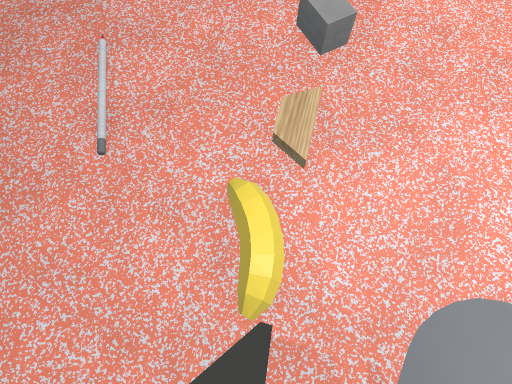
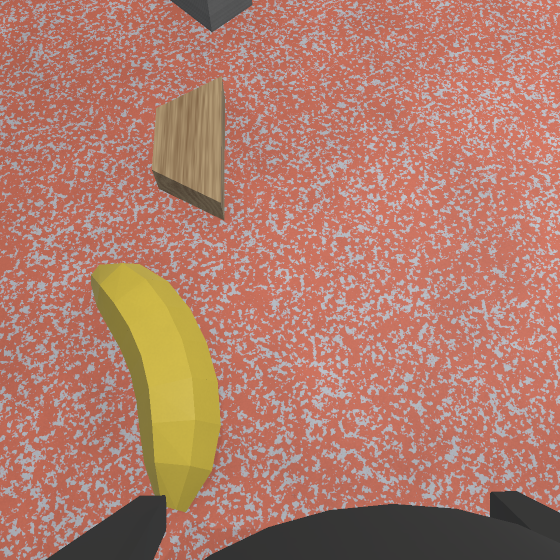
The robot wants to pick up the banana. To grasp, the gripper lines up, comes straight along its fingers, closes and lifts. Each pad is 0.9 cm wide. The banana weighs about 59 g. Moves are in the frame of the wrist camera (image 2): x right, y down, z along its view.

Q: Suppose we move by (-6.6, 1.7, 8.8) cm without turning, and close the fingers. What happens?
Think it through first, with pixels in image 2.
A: Open fingertips: (47, 459) and (240, 457)
Their height above the table: 0.6 cm
Way in: clear.
The fingers overlap it by 1.7 cm from their tips.
Width at the pads: 2.8 cm
Once gripped, the pads press on it about 10° from head-on.
Weight: about 59 g
Center of mass: (160, 362)
The pads can hold that.
Answer: It's held firmly, and lifts cleanly.

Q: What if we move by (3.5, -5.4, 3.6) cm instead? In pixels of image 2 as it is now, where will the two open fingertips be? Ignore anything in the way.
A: (305, 282) and (559, 279)

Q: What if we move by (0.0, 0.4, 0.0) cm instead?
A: (166, 529) and (490, 525)

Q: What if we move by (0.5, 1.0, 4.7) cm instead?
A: (211, 481) and (449, 478)
